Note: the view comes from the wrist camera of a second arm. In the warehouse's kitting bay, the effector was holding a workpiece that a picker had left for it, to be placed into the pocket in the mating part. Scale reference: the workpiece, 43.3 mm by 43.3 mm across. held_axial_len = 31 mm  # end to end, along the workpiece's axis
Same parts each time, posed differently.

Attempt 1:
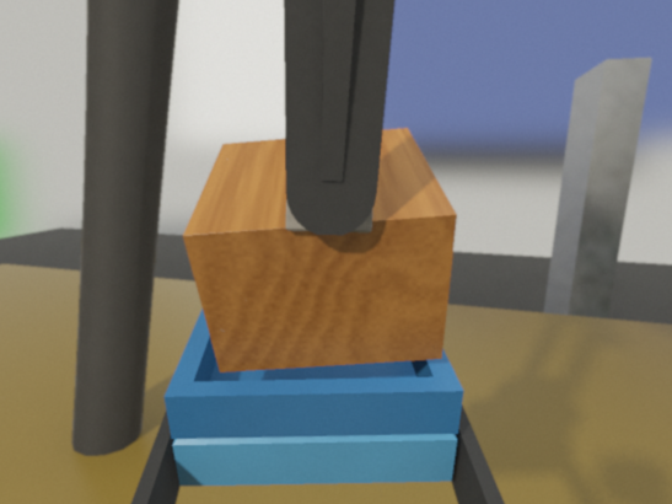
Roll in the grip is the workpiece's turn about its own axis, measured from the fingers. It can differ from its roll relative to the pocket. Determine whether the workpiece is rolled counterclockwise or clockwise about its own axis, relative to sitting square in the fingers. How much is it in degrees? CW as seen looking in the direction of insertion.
2° clockwise
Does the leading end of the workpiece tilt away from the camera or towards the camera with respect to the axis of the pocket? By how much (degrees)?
11° away
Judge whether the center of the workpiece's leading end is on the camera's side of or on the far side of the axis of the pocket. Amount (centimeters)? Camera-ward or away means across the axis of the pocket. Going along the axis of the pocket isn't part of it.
0.05 cm to the far side

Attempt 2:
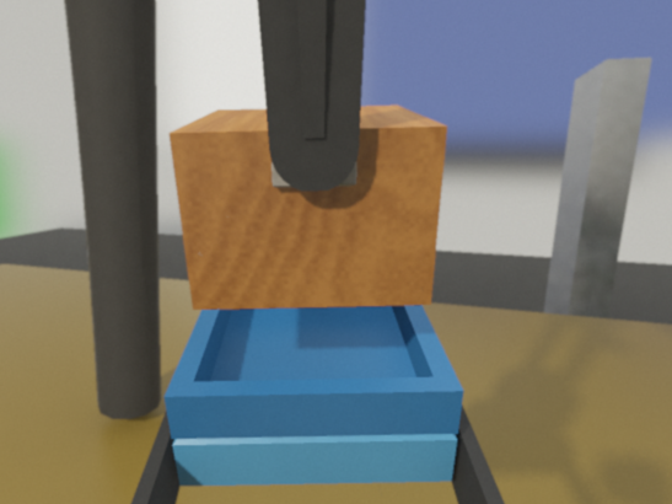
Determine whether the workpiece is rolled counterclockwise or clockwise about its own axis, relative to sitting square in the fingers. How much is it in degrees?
0°
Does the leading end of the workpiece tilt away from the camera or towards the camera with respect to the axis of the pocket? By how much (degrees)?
0°
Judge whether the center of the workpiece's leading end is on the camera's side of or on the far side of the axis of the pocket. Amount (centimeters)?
0.00 cm

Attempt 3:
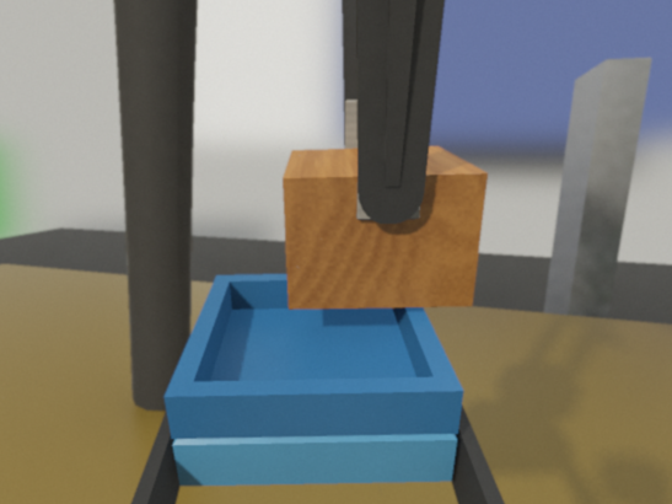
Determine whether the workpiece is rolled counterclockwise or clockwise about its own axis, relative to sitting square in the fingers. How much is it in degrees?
0°
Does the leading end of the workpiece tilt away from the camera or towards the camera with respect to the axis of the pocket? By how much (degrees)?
1° towards
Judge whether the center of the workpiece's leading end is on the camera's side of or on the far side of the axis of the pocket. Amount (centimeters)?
2.38 cm to the far side

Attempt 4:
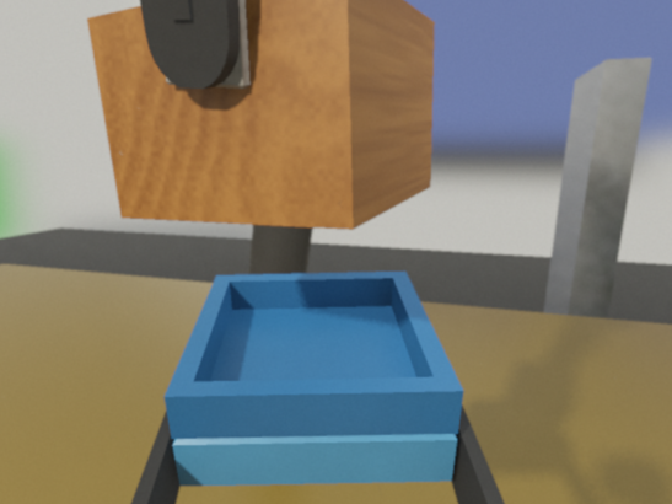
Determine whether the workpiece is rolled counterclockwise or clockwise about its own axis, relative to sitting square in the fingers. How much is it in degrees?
0°
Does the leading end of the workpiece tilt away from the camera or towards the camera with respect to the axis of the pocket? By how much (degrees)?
7° towards
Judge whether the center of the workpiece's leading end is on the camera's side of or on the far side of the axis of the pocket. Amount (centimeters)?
0.93 cm to the camera's side

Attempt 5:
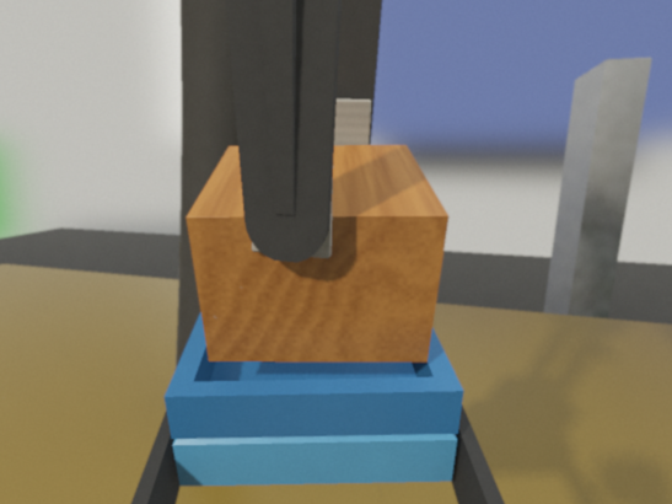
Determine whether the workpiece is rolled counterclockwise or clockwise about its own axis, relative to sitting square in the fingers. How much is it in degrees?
12° counterclockwise
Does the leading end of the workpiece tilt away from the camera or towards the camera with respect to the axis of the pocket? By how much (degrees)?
7° away
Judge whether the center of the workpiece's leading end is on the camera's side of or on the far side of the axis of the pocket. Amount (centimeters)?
0.23 cm to the far side

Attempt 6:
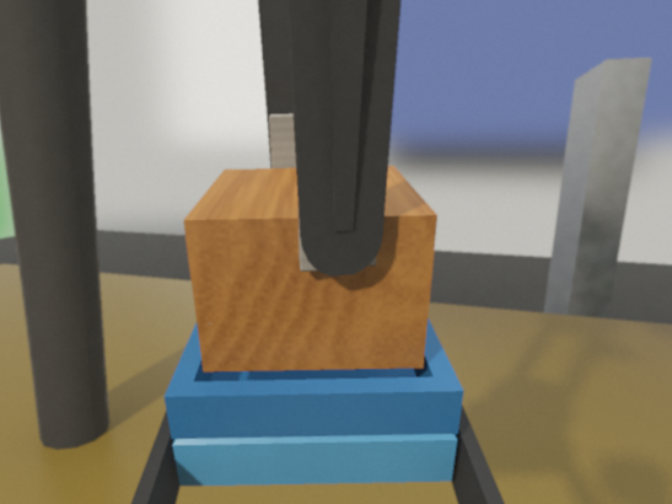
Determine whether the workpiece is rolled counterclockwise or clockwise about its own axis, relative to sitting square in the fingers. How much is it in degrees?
9° clockwise
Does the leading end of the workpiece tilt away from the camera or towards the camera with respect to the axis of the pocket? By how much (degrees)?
0°
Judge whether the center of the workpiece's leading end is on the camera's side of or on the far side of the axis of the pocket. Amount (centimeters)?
0.12 cm to the far side

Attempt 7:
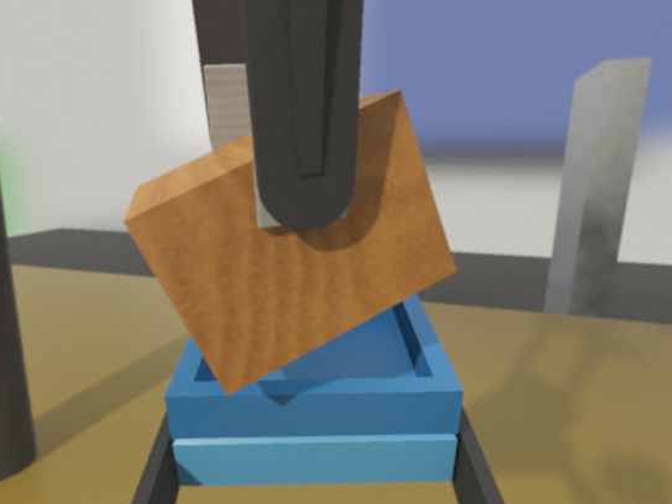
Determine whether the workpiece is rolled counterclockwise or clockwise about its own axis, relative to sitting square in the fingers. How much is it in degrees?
1° counterclockwise
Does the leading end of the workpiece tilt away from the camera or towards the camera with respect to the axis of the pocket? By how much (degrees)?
0°
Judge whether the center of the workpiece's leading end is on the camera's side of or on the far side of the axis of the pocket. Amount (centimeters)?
1.02 cm to the camera's side

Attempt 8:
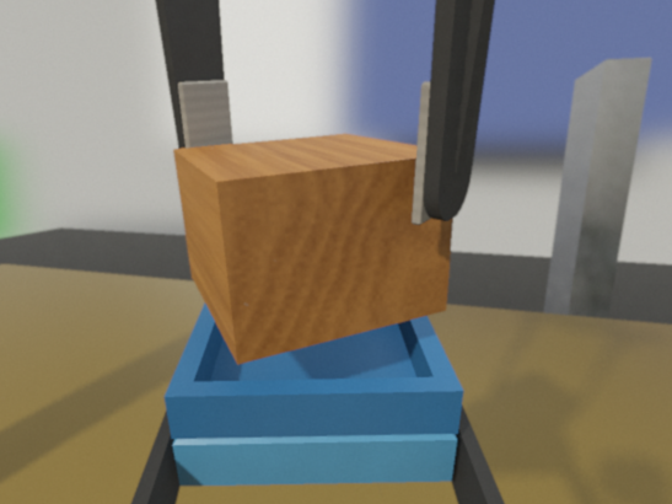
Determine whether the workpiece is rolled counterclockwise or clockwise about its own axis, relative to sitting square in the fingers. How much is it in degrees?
28° clockwise
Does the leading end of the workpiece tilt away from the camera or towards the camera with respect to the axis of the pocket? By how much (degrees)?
1° towards
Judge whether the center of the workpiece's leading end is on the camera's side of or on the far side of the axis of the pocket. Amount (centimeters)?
0.23 cm to the camera's side
